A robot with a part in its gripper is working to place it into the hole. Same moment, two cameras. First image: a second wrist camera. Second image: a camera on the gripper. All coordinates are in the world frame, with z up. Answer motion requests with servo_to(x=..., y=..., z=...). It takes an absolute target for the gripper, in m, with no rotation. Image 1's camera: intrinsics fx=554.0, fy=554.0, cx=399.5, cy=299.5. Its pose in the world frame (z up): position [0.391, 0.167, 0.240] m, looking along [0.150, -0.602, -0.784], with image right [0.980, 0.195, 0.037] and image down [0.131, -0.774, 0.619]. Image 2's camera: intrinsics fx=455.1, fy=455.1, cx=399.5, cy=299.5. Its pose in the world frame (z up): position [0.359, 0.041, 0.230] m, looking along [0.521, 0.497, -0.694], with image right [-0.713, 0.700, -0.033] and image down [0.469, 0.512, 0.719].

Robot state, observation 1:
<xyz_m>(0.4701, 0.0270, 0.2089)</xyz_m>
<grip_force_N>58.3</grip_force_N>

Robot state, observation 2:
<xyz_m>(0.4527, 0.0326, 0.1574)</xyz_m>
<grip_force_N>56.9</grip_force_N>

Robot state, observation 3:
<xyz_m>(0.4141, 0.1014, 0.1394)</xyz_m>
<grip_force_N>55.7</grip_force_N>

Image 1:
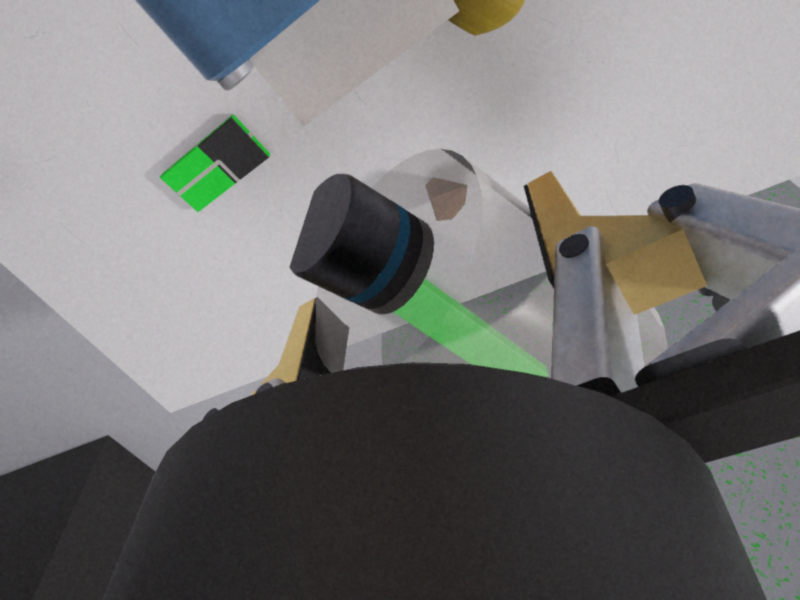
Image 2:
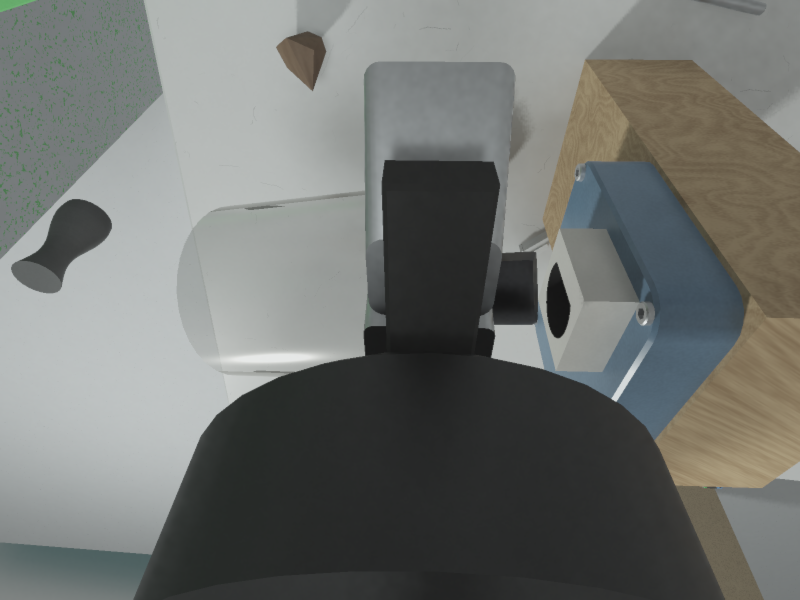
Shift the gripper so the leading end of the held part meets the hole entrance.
servo_to(x=0.4205, y=0.1289, z=0.1220)

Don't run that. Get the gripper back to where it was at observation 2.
servo_to(x=0.4527, y=0.0326, z=0.1574)

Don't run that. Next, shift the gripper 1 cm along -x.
servo_to(x=0.4041, y=0.1014, z=0.1394)
